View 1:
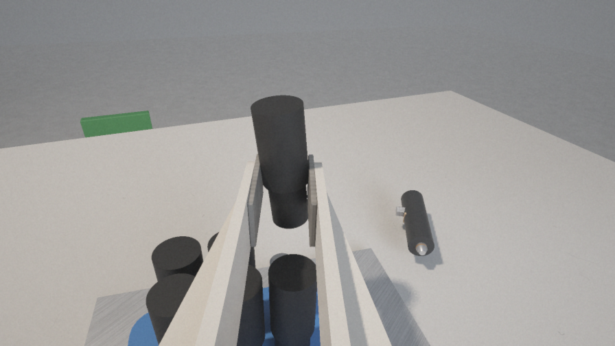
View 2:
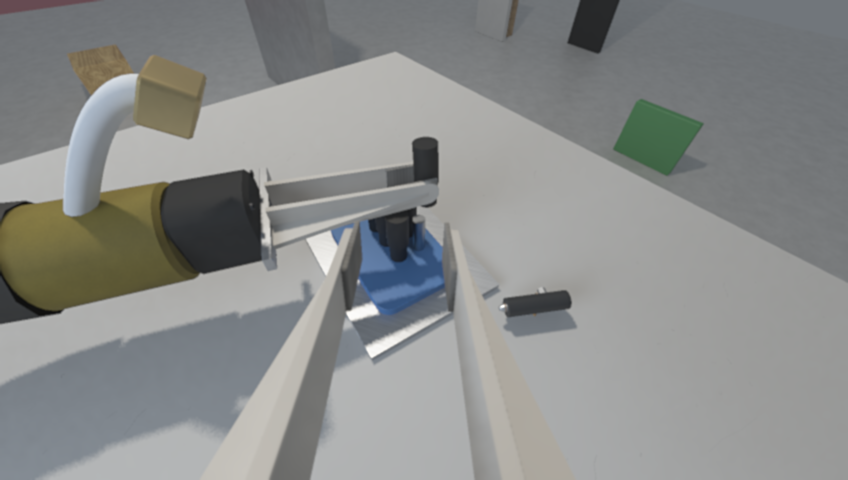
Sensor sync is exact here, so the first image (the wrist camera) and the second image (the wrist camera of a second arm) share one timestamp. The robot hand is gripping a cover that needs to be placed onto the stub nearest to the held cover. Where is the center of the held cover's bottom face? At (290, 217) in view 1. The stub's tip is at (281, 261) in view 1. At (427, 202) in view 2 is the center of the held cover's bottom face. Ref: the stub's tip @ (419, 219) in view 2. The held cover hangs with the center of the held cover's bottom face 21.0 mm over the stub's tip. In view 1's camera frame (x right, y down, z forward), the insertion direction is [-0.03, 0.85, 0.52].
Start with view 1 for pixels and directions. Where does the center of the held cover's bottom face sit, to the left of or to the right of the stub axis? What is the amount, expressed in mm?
3.9 mm right
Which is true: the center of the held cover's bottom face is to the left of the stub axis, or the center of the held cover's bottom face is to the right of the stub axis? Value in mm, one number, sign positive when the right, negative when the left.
3.9
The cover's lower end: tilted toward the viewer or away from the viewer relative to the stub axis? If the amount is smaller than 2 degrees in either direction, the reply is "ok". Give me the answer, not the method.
ok
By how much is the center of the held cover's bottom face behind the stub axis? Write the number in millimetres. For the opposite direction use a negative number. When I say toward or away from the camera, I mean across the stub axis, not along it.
5.1
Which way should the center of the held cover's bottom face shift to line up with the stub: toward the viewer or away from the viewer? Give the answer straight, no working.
toward
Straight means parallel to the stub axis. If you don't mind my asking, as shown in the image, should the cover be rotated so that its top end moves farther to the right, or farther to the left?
Its top end should move 6° farther to the right.
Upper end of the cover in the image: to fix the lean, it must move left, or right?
right
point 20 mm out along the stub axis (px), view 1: (281, 226)
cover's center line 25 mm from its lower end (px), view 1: (284, 167)
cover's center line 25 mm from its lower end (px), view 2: (426, 175)
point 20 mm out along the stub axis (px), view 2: (419, 201)
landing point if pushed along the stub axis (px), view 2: (426, 220)
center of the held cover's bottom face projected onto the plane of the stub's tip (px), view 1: (290, 253)
